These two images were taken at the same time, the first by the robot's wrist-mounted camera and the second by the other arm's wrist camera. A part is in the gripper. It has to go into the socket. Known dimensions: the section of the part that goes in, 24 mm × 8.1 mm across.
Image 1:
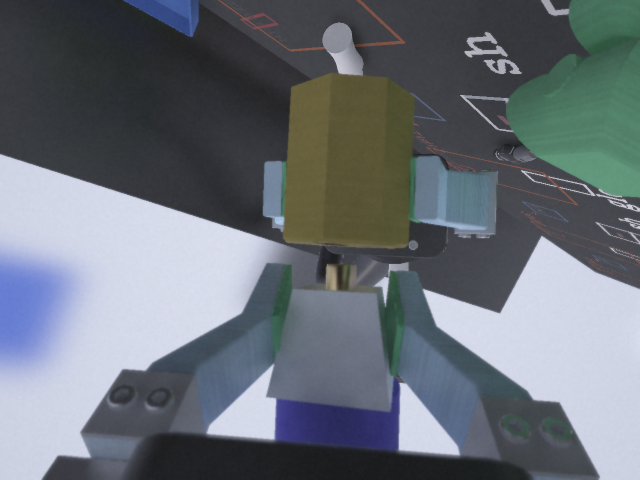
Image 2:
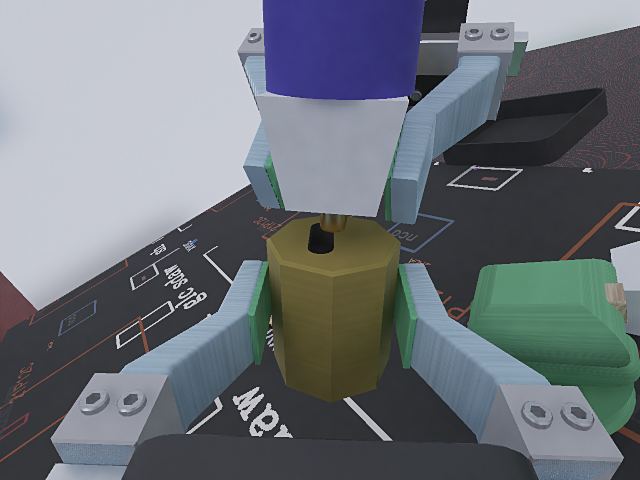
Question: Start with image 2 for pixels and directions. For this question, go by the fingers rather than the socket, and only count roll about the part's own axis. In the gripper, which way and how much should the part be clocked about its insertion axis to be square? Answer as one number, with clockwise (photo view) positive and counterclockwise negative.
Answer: 9.1°

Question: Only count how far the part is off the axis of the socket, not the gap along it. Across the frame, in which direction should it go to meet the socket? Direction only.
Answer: left

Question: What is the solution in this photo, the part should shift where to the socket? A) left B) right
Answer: A

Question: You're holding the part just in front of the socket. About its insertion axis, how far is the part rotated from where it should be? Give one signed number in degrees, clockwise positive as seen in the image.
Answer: +6.7°

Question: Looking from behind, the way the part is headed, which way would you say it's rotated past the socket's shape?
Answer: Clockwise.
